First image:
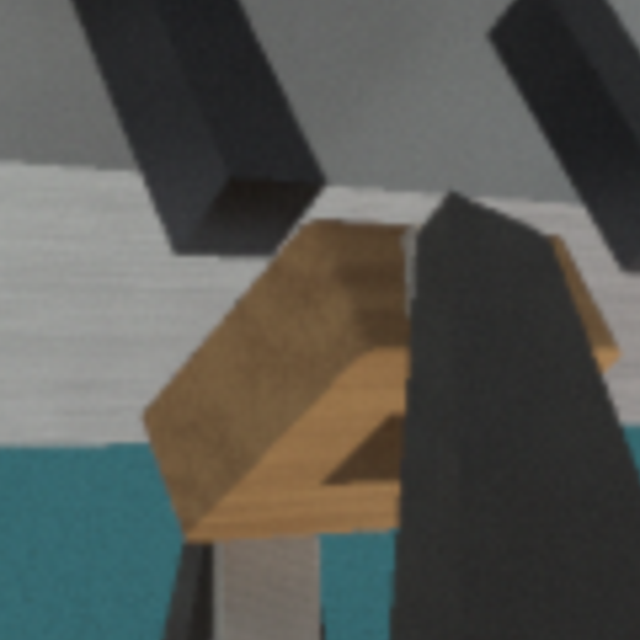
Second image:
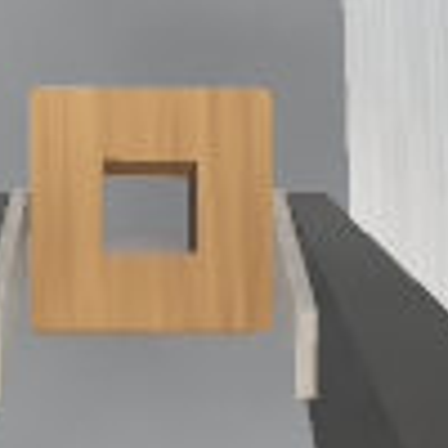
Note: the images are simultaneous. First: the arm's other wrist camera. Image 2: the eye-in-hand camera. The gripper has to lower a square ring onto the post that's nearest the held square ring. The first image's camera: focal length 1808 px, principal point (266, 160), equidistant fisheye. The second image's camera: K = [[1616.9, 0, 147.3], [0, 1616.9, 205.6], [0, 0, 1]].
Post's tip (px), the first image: (251, 219)
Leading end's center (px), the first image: (351, 326)
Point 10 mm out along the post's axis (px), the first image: (297, 323)
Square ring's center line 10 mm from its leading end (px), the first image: (399, 437)
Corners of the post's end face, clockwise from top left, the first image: (230, 176), (328, 184), (270, 259), (173, 255)
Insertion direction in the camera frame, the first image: [-0.35, -0.75, 0.56]
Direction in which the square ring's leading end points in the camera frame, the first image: [-0.33, -0.77, 0.54]
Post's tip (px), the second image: (141, 273)
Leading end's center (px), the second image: (144, 219)
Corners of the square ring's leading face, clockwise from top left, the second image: (30, 105), (257, 107), (259, 334), (28, 333)
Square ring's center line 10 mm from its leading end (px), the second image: (149, 207)
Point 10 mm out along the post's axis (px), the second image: (143, 266)
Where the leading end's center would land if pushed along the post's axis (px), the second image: (142, 228)
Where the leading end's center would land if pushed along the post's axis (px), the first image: (304, 224)

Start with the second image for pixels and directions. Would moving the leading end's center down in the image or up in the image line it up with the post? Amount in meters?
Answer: Down, 0.0052 m

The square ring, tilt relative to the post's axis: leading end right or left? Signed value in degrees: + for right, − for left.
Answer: -2

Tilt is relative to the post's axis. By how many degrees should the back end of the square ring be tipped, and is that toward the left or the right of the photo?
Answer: 2°, toward the left.

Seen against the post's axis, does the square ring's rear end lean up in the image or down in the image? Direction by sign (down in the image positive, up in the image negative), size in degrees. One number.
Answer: 0

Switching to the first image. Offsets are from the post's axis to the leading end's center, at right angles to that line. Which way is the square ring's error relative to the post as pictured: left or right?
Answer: Right

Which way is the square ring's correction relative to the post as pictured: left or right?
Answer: Left
